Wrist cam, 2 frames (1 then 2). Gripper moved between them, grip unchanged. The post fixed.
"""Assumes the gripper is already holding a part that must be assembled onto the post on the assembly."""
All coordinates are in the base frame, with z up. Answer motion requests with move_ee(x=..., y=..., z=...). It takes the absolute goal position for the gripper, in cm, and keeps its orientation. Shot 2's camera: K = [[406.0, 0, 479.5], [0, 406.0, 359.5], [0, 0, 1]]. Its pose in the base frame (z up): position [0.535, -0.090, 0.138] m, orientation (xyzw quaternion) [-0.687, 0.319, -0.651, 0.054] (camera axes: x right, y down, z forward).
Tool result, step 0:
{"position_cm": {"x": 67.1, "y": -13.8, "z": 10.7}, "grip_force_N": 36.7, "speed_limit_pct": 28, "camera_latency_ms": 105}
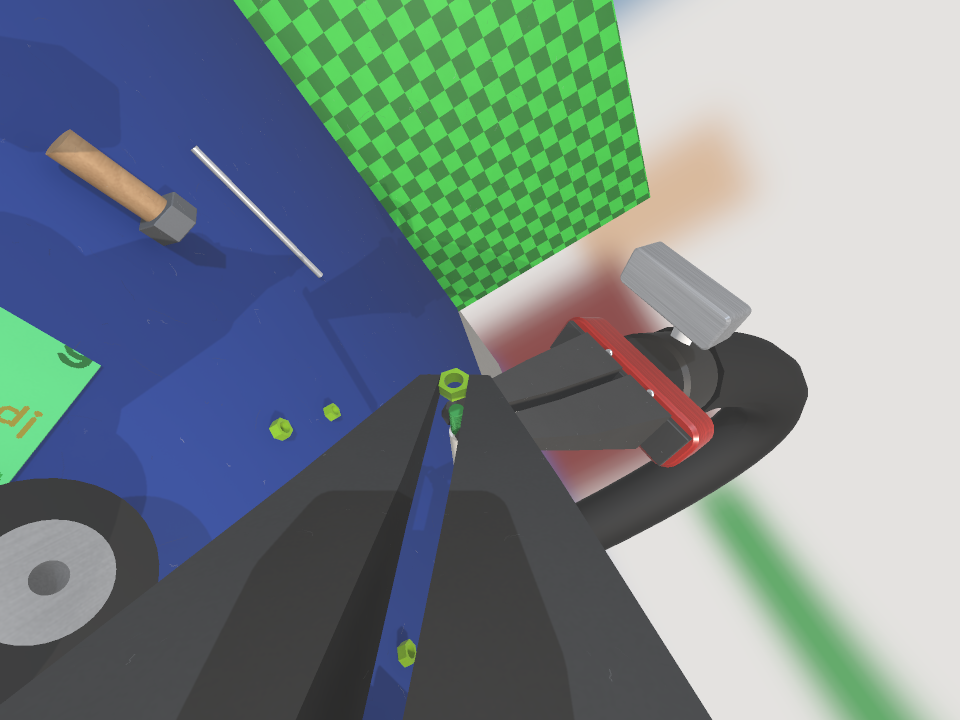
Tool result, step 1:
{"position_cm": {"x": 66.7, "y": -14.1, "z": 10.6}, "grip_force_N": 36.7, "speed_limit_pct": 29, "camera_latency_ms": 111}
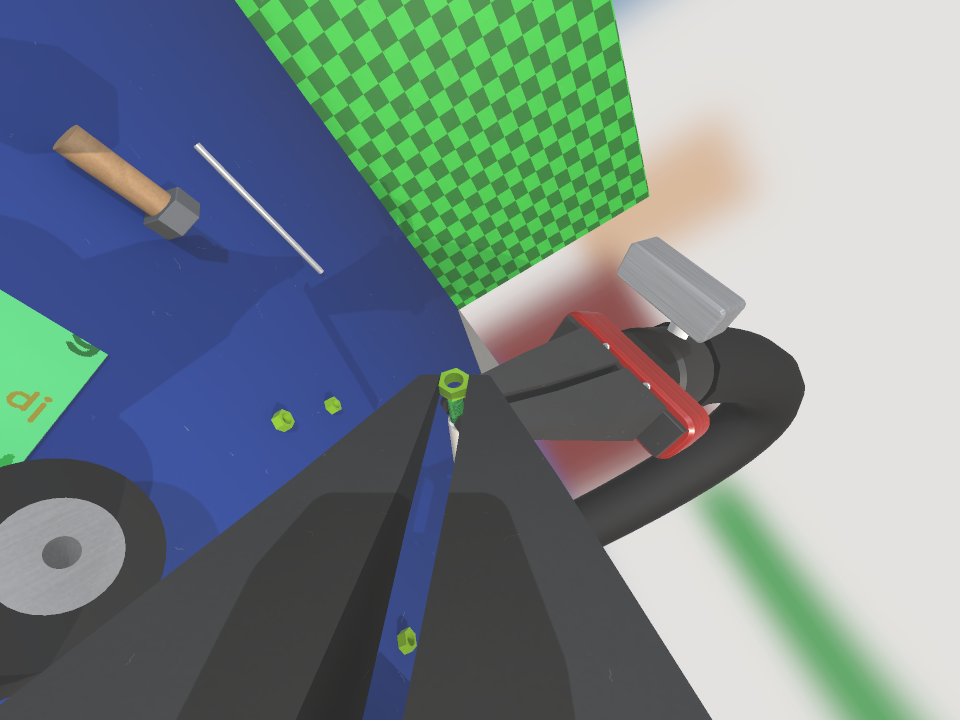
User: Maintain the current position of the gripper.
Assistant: move_ee(x=66.7, y=-14.1, z=10.6)
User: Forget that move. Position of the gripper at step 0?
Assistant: {"x": 67.1, "y": -13.8, "z": 10.7}
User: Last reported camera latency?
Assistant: 111 ms
